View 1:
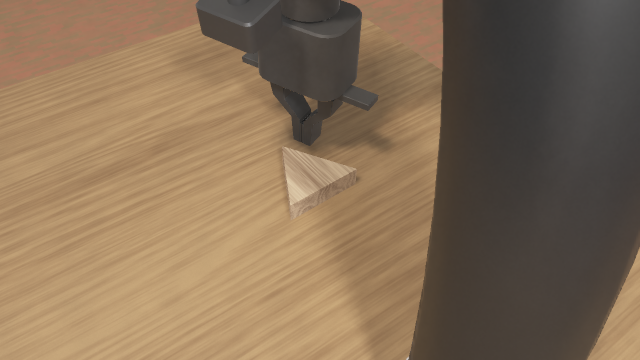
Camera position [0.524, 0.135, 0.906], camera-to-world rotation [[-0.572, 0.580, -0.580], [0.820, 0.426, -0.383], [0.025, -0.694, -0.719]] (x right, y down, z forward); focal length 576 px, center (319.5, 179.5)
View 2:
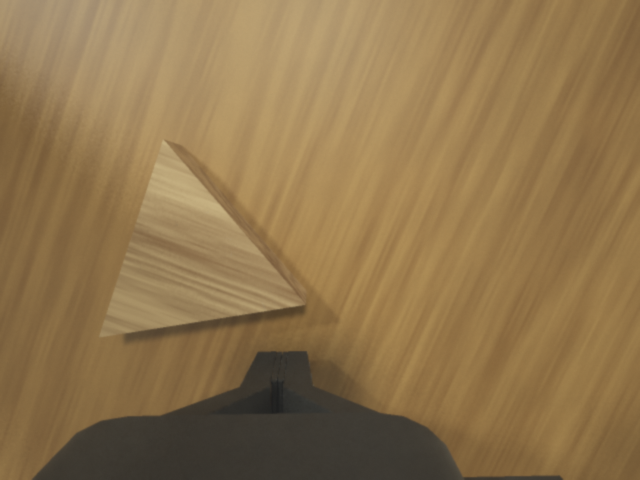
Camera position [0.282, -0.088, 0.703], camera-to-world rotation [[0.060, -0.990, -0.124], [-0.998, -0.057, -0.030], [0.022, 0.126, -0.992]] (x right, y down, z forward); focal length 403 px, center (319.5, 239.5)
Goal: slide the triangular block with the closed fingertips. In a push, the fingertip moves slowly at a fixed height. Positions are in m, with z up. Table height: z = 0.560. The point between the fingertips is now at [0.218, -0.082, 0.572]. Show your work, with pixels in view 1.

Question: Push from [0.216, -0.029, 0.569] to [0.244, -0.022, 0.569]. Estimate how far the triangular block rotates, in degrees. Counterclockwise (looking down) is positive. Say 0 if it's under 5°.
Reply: Center of mass: [309, 180]
Path: [360, 162] to [347, 185]
Looking along the push, its line passes 0.031 m left of the center of mass.
Pushing on the left turns it clockwise.
Answer: -29
